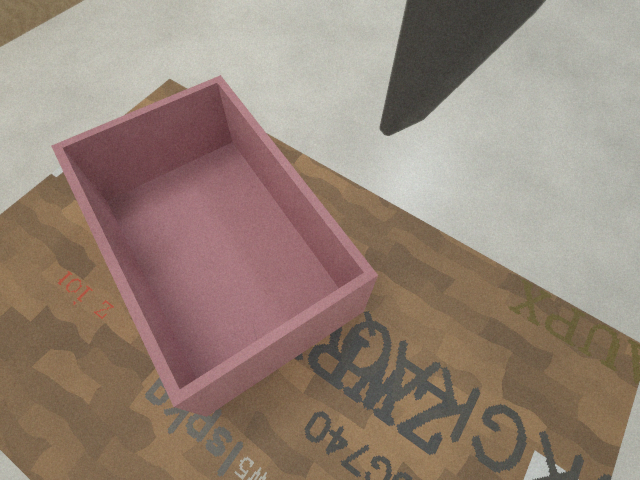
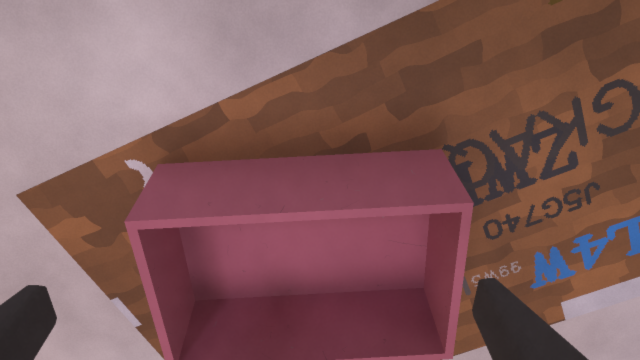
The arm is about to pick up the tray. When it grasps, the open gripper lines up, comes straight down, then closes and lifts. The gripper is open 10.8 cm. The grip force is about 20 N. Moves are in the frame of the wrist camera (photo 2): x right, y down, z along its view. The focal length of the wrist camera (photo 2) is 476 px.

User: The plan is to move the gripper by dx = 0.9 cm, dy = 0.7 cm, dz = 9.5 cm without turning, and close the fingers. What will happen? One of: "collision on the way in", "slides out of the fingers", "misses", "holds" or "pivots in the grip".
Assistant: collision on the way in
